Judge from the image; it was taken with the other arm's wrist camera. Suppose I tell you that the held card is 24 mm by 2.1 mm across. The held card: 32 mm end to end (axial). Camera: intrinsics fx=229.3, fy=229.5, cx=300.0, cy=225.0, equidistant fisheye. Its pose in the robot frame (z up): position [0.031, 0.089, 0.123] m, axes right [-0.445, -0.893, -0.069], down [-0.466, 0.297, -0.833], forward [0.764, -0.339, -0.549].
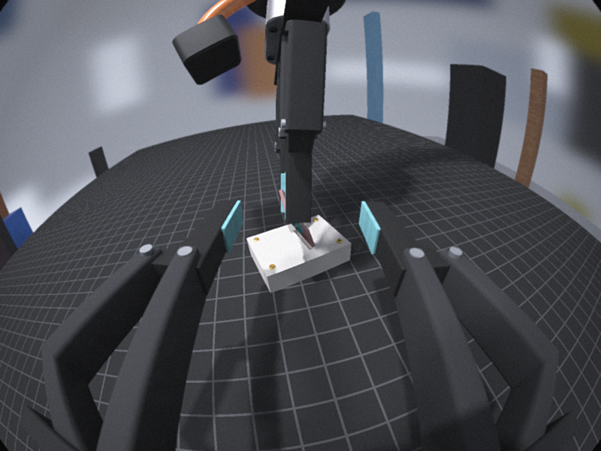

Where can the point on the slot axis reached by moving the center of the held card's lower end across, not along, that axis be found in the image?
(302, 231)
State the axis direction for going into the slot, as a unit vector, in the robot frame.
[0.00, 0.00, -1.00]
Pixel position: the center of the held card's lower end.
(308, 232)
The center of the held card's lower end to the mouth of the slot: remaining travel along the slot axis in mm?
5.5 mm
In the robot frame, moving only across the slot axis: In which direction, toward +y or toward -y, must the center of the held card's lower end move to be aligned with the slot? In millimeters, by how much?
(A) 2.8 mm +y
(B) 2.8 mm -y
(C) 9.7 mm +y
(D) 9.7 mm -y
A
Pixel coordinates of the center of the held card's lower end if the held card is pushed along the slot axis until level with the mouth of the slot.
(309, 239)
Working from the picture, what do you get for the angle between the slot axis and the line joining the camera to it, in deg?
53 degrees
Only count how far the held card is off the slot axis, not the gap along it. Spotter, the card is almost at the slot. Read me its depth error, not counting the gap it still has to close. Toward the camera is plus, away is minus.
+1.7 mm
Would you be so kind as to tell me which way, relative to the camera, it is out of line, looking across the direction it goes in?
Toward the camera
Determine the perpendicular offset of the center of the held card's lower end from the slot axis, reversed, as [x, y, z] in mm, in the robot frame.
[3.2, 2.8, 0.0]
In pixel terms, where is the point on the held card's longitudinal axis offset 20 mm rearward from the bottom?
(294, 215)
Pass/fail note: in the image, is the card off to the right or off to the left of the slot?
Off to the right
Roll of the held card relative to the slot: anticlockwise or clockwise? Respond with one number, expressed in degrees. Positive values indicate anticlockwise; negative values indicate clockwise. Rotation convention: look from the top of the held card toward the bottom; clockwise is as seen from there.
-17
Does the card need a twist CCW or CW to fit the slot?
It needs a 17° twist CCW.
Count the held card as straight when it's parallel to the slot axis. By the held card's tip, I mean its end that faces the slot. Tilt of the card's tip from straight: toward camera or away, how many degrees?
Away, 19°
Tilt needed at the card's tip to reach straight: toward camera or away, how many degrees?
Toward, 19°
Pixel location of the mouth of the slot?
(303, 238)
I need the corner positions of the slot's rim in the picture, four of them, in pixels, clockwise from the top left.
(293, 230), (297, 228), (314, 247), (310, 249)
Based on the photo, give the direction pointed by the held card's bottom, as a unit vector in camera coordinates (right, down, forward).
[0.45, 0.53, 0.72]
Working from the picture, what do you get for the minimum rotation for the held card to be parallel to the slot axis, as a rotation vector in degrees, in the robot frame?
[29, 6, 0]
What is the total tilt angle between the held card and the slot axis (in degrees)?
30 degrees
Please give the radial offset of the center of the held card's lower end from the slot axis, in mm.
4.3 mm
